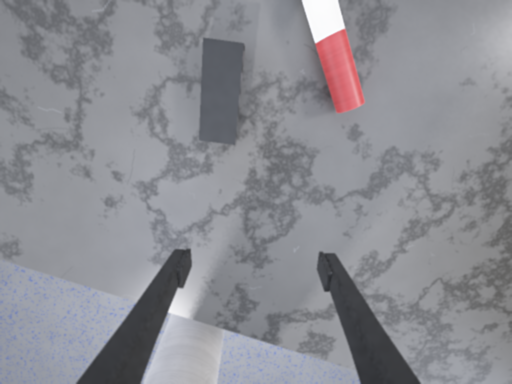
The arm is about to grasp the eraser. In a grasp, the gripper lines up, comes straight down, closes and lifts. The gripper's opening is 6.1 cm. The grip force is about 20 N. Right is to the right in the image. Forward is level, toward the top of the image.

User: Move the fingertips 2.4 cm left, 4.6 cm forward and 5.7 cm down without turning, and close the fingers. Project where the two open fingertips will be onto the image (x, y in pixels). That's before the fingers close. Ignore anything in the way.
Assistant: (169, 141) and (266, 144)

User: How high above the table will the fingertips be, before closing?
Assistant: 0.7 cm

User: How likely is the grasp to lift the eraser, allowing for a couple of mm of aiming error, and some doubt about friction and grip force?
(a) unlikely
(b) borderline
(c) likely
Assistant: c

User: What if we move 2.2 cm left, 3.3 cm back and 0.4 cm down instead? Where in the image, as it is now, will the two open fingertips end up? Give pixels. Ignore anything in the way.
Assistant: (159, 302) and (271, 305)

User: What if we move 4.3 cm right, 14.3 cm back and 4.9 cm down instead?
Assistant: (270, 361) and (340, 363)
